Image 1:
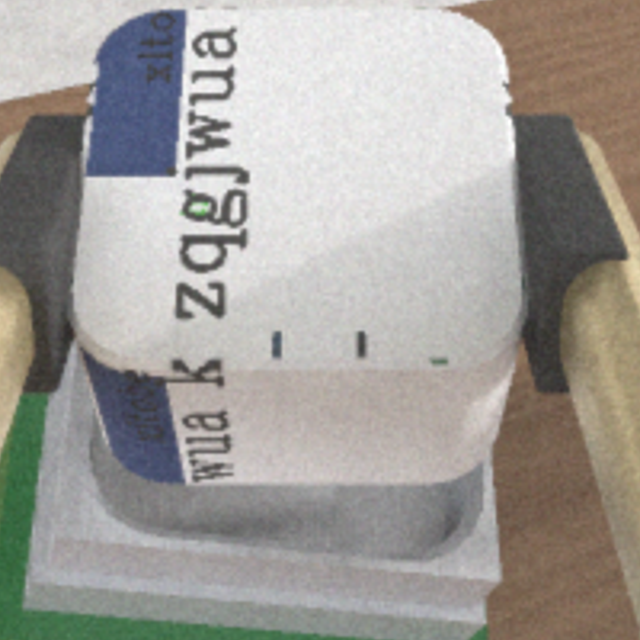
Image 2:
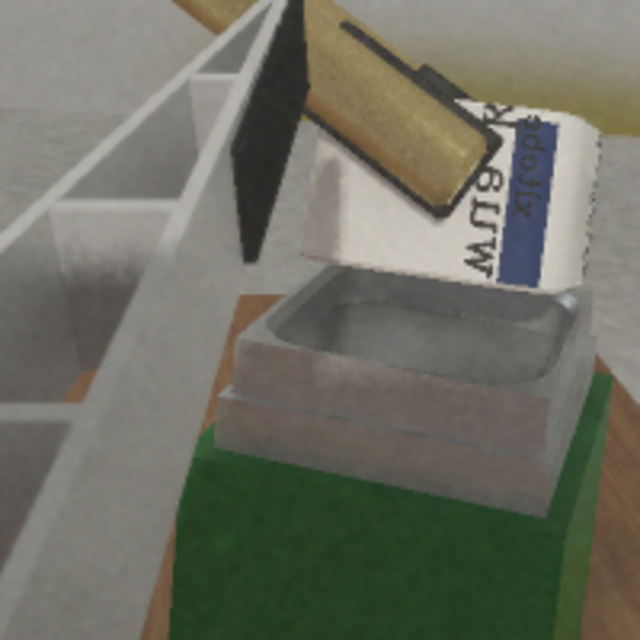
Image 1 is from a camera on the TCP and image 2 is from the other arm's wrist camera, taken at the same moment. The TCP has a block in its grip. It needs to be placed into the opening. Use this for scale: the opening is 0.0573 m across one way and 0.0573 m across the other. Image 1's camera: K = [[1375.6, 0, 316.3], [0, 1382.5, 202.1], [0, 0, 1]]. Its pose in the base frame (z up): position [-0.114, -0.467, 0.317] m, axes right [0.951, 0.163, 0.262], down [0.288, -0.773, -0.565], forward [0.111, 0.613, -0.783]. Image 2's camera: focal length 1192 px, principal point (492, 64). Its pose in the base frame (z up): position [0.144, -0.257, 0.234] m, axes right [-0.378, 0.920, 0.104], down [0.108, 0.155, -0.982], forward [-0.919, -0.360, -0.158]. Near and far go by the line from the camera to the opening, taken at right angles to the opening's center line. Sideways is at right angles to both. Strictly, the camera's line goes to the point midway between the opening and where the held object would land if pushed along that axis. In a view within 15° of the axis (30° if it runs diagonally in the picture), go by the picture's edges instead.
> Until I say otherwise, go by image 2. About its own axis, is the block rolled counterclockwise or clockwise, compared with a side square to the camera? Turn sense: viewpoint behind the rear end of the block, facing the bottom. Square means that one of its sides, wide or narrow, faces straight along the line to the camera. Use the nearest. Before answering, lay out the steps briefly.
Across its bottom, its midline runs from (332, 253) to (571, 288)
Square to the camera, that would run from (326, 254) to (571, 286)
So it's rolled about 12° clockwise
Answer: Clockwise

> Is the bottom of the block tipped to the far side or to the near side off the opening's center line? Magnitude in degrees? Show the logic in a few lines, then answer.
If it were straight, the block would be seen about 71° from end-on
It's seen about 86° from end-on
Its rear end leans 86 - 71 = 15° to the far side, so its bottom points to the near side
Answer: 15° to the near side

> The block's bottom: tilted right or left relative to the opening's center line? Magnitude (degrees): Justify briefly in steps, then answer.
Bottom at (449, 270)
30 mm back along its center line: (467, 135)
If it were straight, that would be at (463, 138)
The difference has a component of 4.2 px right
At about 4.56 px/mm, that's 4.2 / 4.56 = 0.9 mm
Its rear end leans asin(0.9 / 30) = 2° that way, so its bottom points left
Answer: 2° left

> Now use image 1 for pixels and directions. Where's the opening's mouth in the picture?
(288, 357)

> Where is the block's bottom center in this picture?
(301, 308)

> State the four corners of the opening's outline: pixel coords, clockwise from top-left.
(117, 178), (452, 230), (476, 555), (84, 515)

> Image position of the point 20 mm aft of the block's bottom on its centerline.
(299, 235)

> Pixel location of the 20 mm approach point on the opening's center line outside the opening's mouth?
(322, 290)

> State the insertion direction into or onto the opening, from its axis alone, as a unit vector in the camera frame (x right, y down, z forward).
[-0.26, 0.56, 0.78]

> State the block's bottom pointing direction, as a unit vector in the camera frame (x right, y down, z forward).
[0.00, 0.56, 0.83]

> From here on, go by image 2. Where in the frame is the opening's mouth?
(431, 312)

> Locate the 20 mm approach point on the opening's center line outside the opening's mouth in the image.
(440, 225)

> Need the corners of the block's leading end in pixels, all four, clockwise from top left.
(290, 257), (366, 251), (584, 282), (554, 296)

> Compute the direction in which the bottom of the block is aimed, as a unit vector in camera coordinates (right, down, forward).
[-0.13, 0.99, -0.11]

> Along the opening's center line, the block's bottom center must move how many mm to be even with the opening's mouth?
9.9 mm

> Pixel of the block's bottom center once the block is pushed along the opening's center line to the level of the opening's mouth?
(444, 313)

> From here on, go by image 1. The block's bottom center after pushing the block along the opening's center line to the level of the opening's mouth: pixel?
(284, 340)

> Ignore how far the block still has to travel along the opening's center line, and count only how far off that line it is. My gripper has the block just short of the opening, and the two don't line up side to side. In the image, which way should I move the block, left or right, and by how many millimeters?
Right, 1.7 mm

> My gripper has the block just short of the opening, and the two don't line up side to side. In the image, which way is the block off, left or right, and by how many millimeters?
Left, 1.7 mm
